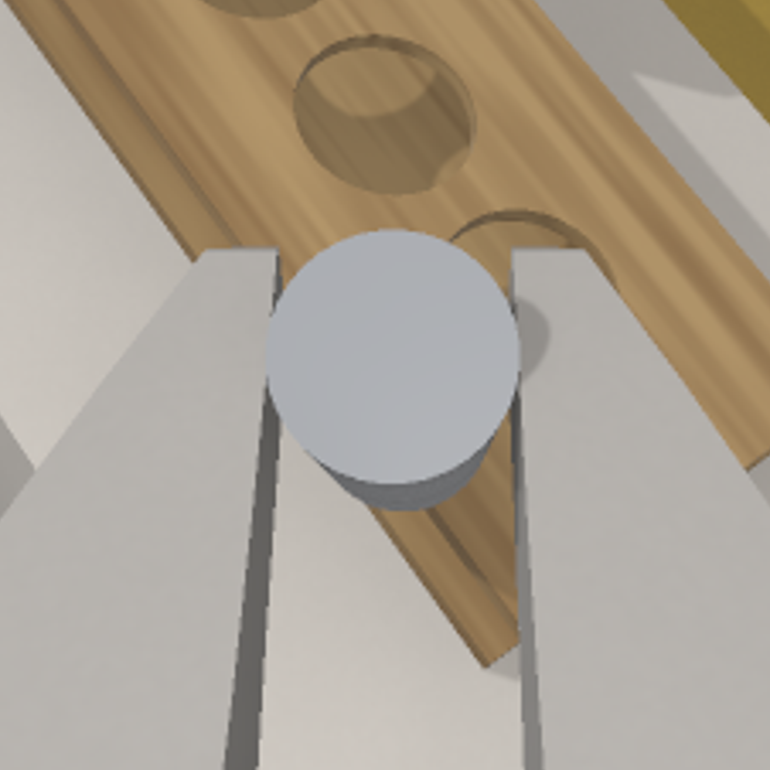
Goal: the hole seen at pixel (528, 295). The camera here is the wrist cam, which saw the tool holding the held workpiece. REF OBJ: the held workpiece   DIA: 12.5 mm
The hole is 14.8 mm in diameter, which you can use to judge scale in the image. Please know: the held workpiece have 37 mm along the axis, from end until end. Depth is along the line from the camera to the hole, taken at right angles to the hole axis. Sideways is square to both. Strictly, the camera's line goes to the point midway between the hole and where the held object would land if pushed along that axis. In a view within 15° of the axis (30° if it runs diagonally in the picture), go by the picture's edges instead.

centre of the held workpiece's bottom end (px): [402, 421]
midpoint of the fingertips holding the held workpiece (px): [396, 290]
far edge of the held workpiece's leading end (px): [447, 346]
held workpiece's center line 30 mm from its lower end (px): [394, 371]
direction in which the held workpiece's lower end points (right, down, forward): [0.00, 0.22, 0.98]
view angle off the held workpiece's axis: 5°
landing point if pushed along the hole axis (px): [395, 433]
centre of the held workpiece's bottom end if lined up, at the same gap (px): [537, 282]
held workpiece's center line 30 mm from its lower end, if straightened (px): [516, 226]

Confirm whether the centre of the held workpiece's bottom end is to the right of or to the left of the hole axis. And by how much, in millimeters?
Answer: left, 3 mm

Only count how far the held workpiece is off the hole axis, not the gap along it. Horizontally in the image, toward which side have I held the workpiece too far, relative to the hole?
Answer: The left.

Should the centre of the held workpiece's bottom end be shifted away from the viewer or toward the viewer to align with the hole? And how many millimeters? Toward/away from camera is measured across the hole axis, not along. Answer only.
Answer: away, 16 mm

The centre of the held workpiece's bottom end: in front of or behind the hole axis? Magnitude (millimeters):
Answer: in front, 16 mm

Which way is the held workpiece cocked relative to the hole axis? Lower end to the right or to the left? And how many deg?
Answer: right, 3°

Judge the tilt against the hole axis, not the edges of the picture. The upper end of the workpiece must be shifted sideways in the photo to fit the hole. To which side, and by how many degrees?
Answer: Right, 3°

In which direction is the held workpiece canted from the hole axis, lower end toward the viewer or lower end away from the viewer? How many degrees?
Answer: away, 20°
